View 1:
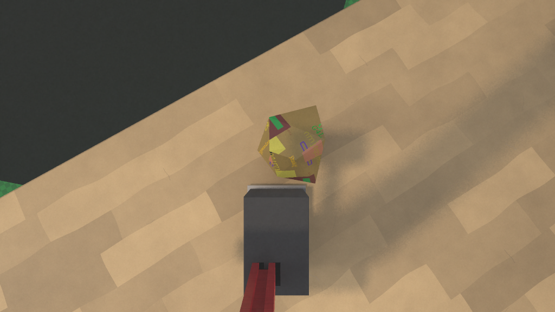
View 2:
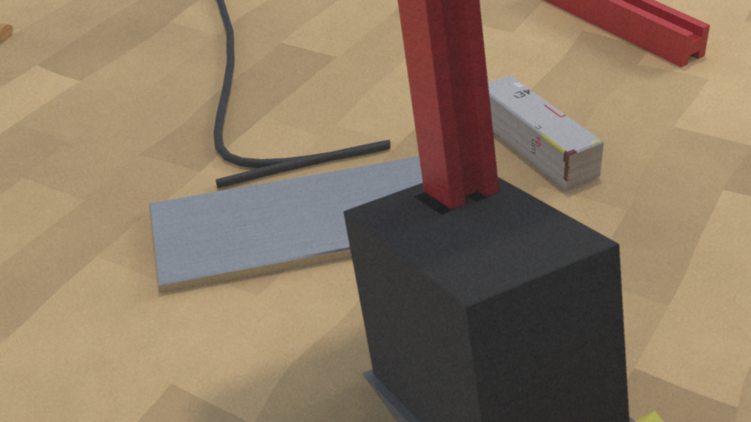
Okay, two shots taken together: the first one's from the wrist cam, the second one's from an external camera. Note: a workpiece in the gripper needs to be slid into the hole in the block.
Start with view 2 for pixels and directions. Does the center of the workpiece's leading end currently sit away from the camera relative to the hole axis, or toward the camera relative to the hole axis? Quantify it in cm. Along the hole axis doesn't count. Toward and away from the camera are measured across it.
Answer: 0.1 cm away

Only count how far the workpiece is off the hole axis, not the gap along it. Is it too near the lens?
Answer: No

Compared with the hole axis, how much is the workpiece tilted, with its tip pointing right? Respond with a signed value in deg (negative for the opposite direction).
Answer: -0.5

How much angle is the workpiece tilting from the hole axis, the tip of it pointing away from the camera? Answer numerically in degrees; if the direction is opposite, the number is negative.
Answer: 0.3
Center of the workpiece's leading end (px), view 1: (263, 274)
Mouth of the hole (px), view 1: (268, 274)
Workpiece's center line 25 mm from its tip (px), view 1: (261, 289)
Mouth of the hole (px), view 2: (451, 196)
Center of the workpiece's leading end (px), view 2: (461, 192)
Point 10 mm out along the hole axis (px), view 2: (447, 163)
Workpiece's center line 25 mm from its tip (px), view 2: (451, 108)
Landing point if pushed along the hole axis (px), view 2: (461, 192)
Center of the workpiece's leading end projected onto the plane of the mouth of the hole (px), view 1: (263, 274)
